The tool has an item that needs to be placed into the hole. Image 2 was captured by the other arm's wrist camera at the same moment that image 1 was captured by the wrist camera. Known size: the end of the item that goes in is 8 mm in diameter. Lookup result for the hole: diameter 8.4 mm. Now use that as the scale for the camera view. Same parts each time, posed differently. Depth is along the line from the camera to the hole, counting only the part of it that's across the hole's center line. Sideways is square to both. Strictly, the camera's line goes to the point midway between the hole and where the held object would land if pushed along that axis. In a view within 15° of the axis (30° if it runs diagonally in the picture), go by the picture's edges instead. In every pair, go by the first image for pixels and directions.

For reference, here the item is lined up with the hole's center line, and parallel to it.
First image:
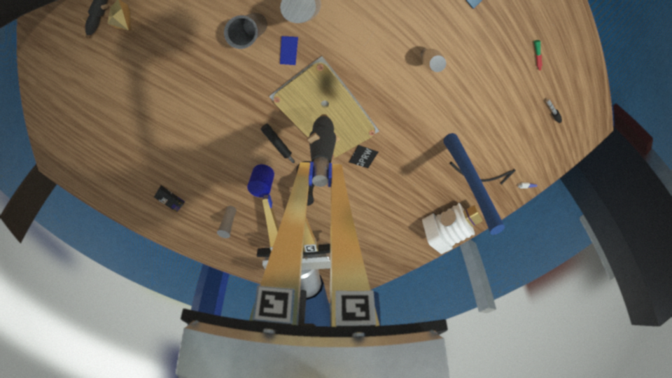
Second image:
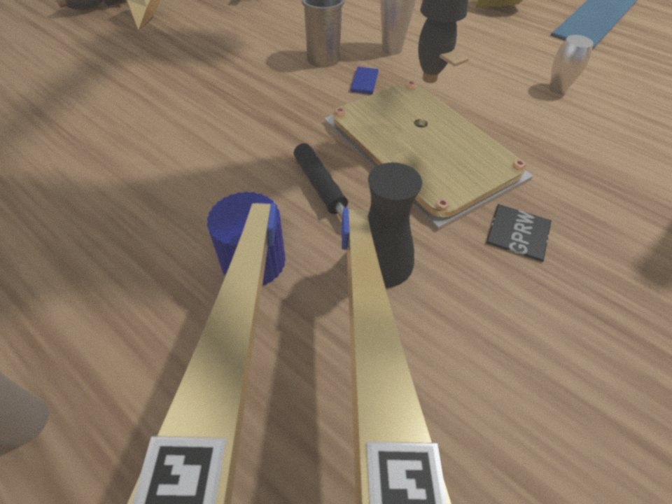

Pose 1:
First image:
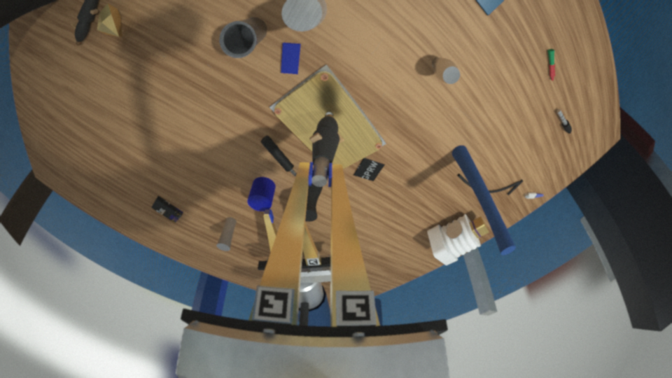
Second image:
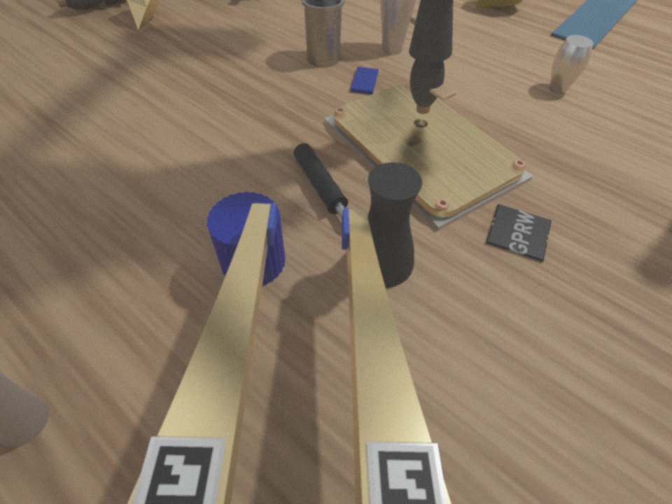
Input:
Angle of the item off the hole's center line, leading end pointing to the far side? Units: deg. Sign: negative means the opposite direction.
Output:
0
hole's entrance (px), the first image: x=329, y=116
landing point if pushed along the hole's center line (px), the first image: x=329, y=114

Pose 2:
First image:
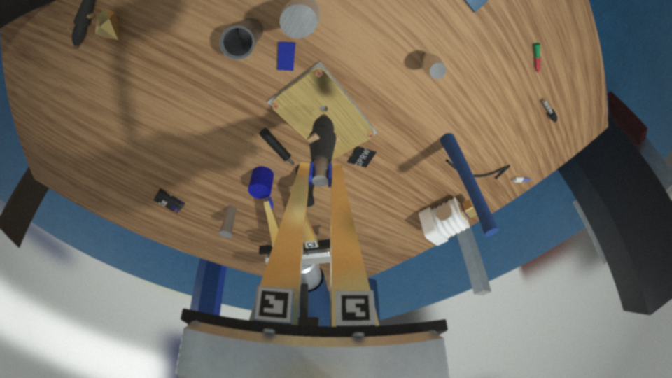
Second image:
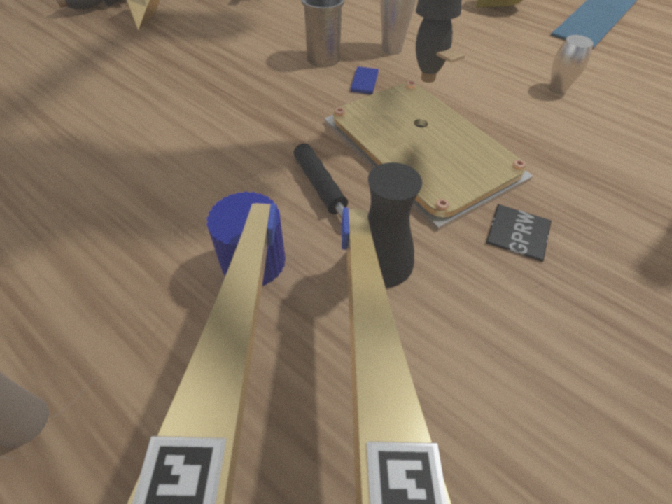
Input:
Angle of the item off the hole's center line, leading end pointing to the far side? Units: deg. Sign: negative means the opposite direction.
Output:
4
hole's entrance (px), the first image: x=323, y=109
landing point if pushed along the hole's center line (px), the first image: x=323, y=104

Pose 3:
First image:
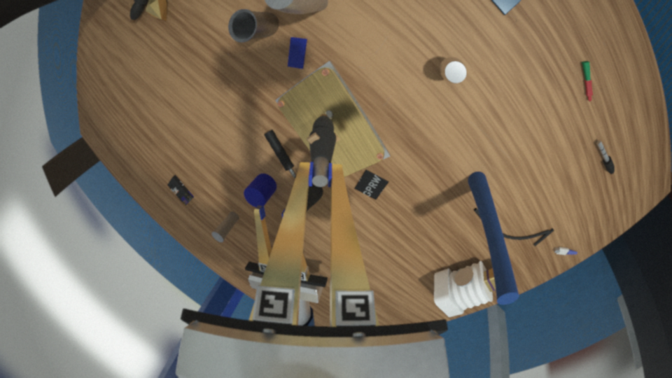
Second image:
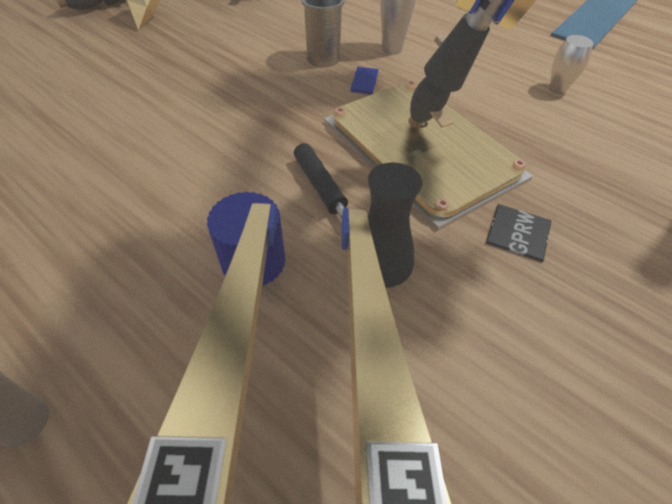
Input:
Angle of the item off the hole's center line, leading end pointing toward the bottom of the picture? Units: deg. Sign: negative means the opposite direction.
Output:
-9
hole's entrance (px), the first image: x=329, y=115
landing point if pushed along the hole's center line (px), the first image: x=324, y=116

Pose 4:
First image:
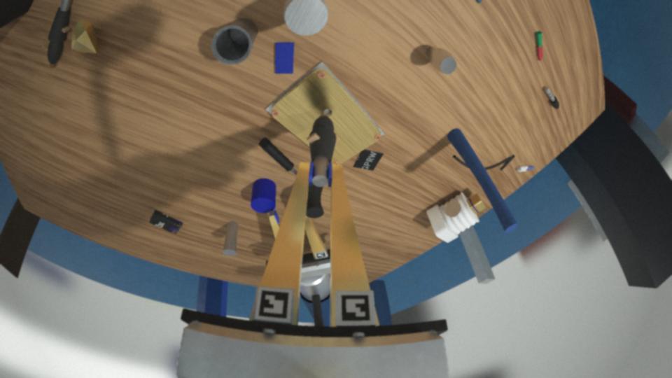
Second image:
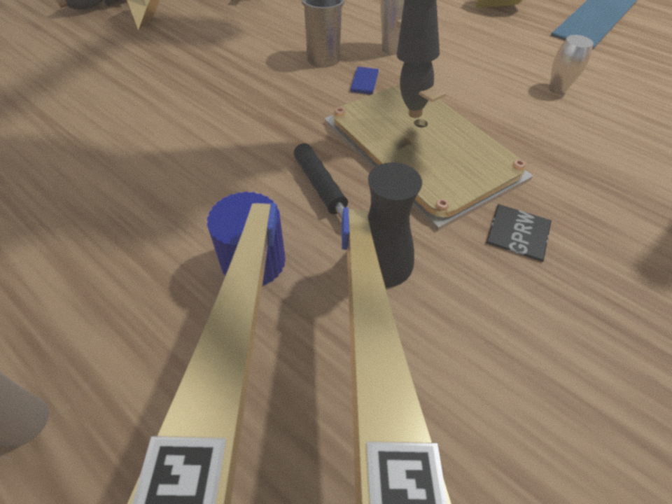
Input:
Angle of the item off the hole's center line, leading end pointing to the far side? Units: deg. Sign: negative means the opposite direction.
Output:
5
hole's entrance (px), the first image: x=327, y=112
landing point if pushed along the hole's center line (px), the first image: x=323, y=113

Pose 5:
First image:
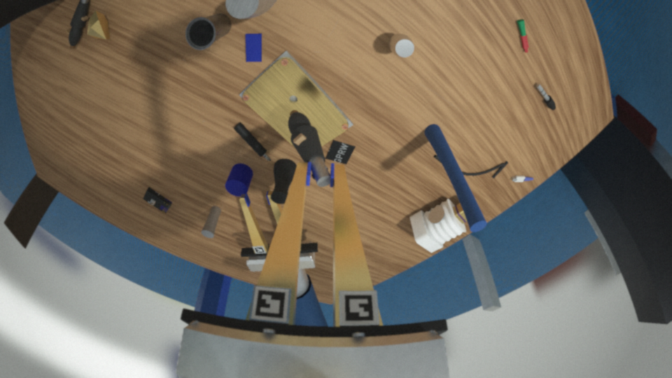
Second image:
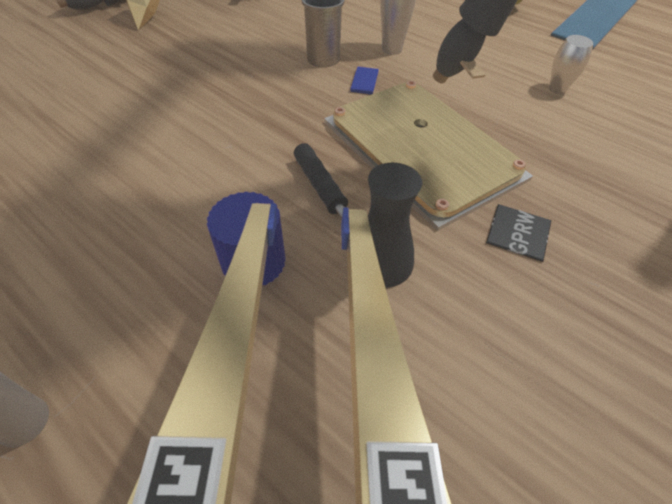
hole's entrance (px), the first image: x=293, y=99
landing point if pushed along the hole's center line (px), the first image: x=298, y=99
